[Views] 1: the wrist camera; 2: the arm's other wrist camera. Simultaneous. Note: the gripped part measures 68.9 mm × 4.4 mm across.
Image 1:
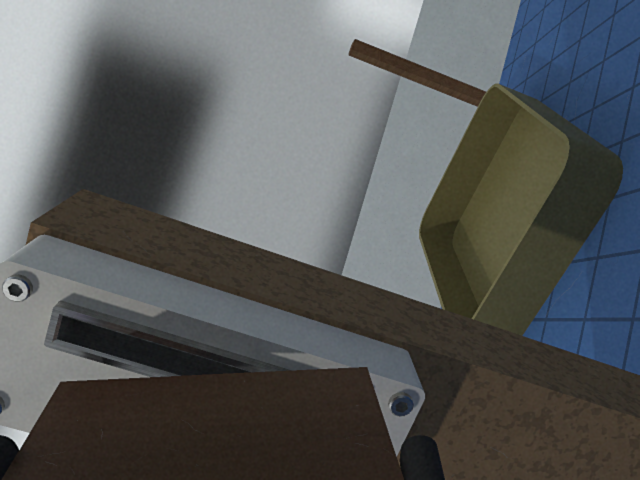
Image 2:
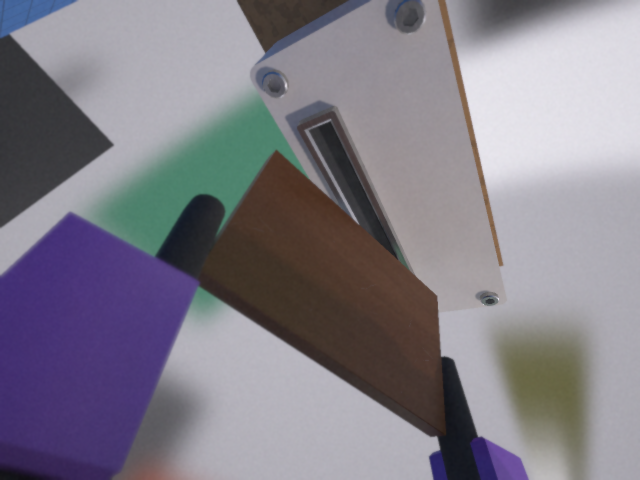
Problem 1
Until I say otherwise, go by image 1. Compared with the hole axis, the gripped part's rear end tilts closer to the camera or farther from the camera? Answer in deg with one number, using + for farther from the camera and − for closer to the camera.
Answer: 0
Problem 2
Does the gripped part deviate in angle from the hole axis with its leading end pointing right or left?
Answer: Left
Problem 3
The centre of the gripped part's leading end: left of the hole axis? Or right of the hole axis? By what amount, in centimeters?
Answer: 0.26 cm right
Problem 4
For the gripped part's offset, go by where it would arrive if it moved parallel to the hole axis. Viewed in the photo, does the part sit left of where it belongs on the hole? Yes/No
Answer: No
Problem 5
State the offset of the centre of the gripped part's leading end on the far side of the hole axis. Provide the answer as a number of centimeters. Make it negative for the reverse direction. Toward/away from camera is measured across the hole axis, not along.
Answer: -0.14
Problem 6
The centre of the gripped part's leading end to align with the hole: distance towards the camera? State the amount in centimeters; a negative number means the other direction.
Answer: -0.14
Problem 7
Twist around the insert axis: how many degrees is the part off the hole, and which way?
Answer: 20°, counterclockwise
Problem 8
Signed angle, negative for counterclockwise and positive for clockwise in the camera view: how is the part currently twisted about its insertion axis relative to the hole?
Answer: -20°
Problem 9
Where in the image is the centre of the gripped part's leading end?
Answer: [218, 381]
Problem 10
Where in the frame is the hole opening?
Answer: [208, 373]
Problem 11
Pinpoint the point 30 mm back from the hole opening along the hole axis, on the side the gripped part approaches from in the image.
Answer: [186, 458]
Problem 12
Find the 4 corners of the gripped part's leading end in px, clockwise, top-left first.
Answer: [60, 381], [367, 366], [366, 382], [63, 397]
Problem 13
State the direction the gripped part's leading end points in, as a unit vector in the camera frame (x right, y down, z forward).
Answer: [-0.09, -0.33, 0.94]
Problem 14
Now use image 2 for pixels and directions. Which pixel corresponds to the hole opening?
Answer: [371, 228]
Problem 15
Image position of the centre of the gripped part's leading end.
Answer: [361, 234]
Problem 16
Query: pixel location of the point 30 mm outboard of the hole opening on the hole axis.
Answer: [362, 308]
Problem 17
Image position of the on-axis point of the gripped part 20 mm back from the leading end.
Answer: [352, 285]
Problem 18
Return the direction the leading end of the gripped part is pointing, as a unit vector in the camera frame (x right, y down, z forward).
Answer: [0.19, -0.66, 0.72]
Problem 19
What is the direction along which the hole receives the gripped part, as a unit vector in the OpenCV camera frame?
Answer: [0.17, -0.70, 0.70]
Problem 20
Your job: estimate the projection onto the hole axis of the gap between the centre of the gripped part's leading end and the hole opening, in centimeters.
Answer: 0.50
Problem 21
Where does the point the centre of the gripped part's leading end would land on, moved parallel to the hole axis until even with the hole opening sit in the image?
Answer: [363, 223]
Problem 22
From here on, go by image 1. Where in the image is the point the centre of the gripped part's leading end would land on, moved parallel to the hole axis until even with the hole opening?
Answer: [220, 370]
